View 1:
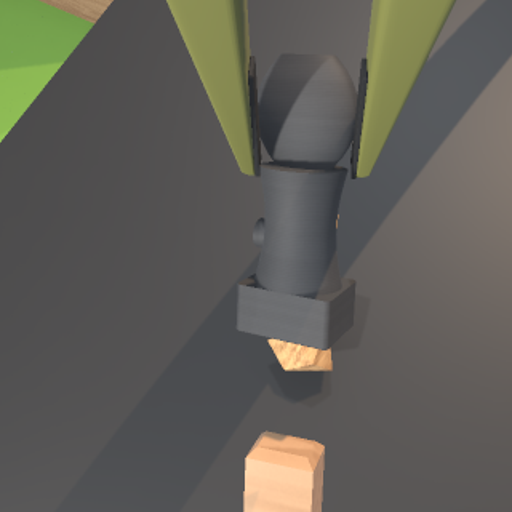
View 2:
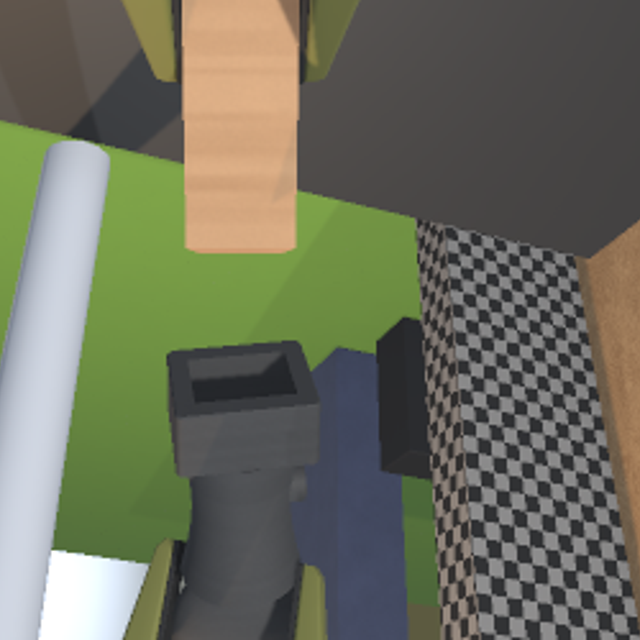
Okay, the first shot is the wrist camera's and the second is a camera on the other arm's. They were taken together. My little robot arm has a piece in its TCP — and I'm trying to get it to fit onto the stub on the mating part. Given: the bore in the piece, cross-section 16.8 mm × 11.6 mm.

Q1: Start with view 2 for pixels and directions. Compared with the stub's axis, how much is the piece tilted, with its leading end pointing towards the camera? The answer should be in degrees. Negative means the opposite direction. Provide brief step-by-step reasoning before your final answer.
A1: Leading end at (241, 376)
50 mm back along its center line: (241, 614)
If it were straight, that would be at (241, 614)
The difference has a component of 0.0 px nearer to the camera
At about 4.64 px/mm, that's 0.0 / 4.64 = 0.0 mm
Its back end leans asin(0.0 / 50) = 0° that way
So: 0
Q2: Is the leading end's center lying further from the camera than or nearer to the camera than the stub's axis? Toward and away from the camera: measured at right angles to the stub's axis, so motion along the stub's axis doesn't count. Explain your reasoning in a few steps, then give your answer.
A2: View 2: leading end at (241, 376), stub at (240, 241)
View 1: leading end at (295, 327), stub at (286, 443)
Let g be the gap along the axis, d the offset away from view 2's camera, and s the offset to the right in view 2
s ≈ 0.1 mm
In view 2 it looks 21.9 mm out along the axis: 0.88 g - 0.48 d = 21.9
In view 1 it looks 25.4 mm out along the axis: 0.86 g + 0.49 d + 0.14 s = 25.4
Solving: g = 27.2 mm, d = 4.2 mm
So: Further
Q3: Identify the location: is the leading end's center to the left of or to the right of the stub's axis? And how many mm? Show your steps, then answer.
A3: Leading end at (241, 376), stub at (240, 241)
Gap along the axis ≈ 27.2 mm
Pushed straight on, it lands at (241, 229)
Its miss has a component of 0.6 px to the right
Scale that way ≈ 6.38 px/mm
Offset = 0.6 / 6.38 = 0.1 mm
So: 0.1 mm right
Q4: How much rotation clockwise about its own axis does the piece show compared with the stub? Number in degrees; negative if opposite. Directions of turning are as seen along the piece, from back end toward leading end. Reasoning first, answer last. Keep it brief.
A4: Across its leading end, its midline runs from (170, 382) to (310, 370)
Matched to the stub, that would run from (170, 376) to (311, 376)
So it's rolled about 8° clockwise
So: +8
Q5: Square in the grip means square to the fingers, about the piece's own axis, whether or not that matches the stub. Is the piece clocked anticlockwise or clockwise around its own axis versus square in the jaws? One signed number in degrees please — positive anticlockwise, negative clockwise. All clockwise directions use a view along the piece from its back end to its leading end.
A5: -24
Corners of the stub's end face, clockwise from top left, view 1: (266, 431), (315, 441), (307, 457), (256, 446)
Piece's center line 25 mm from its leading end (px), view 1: (300, 225)
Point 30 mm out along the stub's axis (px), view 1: (291, 322)
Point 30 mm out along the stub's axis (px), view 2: (240, 406)
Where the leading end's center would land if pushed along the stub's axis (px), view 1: (290, 435)
